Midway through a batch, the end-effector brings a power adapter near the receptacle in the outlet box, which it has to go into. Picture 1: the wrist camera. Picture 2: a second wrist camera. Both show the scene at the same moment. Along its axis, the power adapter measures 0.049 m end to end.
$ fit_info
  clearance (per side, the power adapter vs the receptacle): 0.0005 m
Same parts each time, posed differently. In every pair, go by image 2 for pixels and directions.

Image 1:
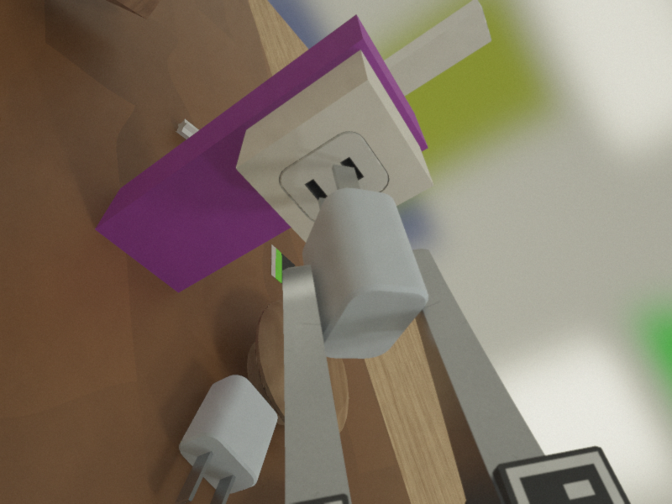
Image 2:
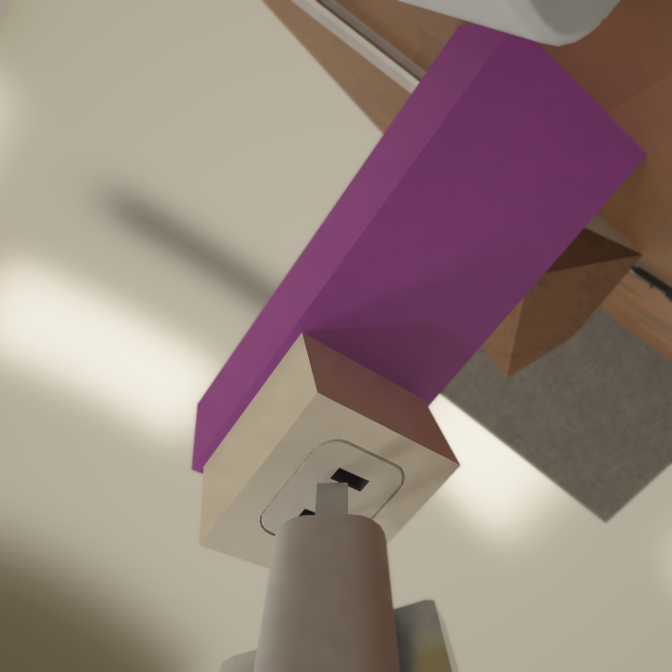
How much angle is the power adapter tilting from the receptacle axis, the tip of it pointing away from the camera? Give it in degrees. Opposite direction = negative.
7.8

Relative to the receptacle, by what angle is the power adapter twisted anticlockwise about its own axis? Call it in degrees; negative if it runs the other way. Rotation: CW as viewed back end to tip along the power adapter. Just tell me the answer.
37.5

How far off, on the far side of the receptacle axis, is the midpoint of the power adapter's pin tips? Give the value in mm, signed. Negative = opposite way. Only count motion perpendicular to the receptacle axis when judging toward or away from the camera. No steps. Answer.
0.3

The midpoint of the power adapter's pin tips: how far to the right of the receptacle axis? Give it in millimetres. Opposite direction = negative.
-0.2

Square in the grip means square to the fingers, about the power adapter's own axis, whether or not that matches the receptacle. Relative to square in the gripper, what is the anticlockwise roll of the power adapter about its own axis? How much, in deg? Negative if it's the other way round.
-20.9

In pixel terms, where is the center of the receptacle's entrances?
[332, 500]

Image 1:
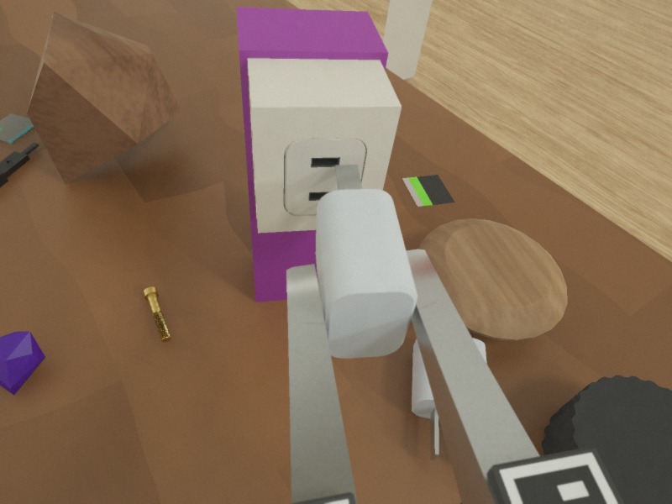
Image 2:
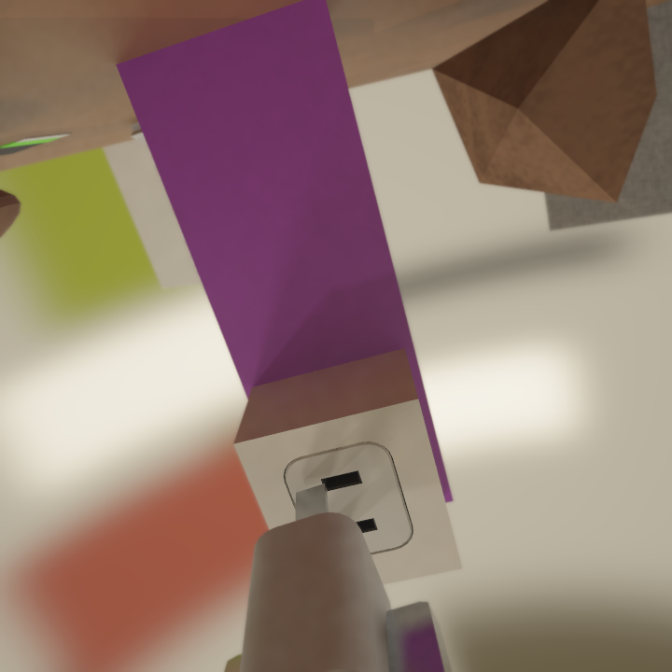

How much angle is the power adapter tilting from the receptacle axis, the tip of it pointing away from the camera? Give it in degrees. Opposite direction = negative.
1.4

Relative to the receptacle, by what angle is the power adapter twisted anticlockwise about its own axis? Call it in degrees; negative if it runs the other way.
2.7

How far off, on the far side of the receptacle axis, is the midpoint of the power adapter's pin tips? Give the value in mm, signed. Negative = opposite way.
1.3

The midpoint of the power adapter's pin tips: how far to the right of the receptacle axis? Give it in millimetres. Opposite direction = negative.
-6.0

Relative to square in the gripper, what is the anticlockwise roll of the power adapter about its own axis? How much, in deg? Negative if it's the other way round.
-4.2

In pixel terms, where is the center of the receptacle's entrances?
[349, 504]

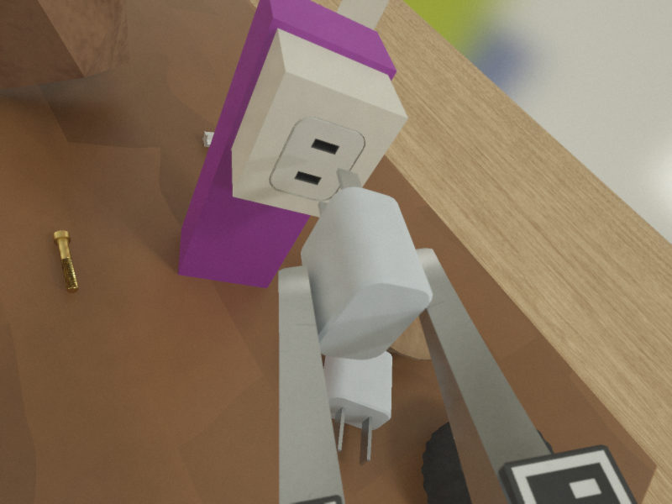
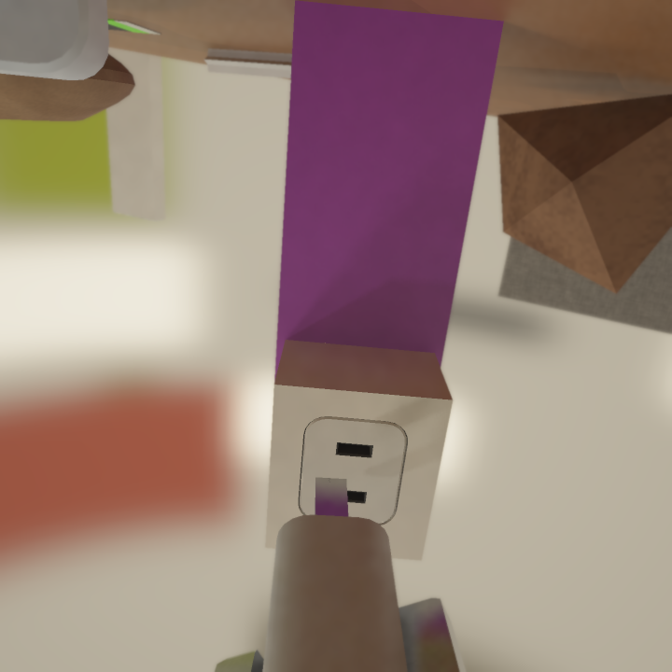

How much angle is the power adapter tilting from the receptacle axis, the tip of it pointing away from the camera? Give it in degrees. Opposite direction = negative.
-3.0

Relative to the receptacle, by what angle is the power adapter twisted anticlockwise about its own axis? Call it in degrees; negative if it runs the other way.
0.3

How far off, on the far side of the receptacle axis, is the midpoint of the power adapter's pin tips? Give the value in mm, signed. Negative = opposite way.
0.0

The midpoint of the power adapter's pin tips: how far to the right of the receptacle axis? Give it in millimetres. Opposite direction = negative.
-5.0

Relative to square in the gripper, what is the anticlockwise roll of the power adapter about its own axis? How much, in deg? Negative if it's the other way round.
-27.9

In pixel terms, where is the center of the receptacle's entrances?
[351, 473]
